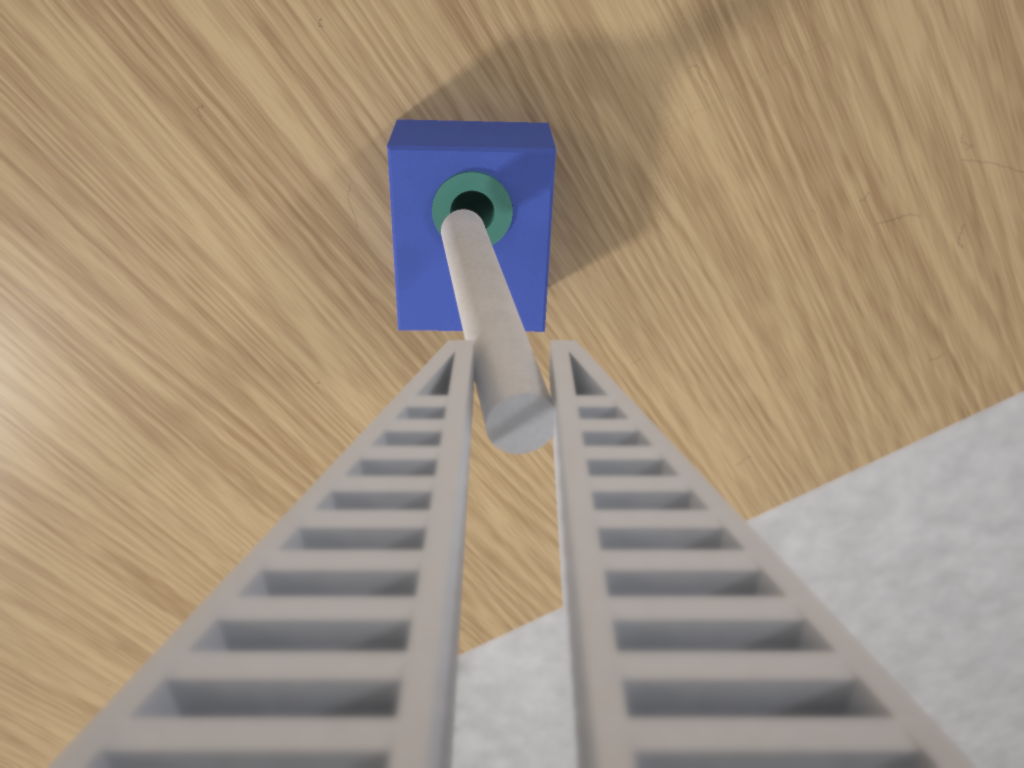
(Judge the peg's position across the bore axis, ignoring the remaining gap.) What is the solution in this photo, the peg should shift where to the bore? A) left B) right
B

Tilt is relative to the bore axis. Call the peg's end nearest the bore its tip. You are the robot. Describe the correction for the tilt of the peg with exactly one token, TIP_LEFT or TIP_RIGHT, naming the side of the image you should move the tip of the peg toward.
TIP_RIGHT

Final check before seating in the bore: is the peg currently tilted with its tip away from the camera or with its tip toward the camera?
It is tilted with its tip 3° away from the camera.

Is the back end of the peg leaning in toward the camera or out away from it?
toward

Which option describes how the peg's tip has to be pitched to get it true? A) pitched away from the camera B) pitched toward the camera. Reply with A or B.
B

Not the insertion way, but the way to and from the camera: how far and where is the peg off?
2 mm too far from the camera

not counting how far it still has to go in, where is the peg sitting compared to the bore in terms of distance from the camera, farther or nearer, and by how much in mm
farther, 2 mm

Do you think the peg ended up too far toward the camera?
No
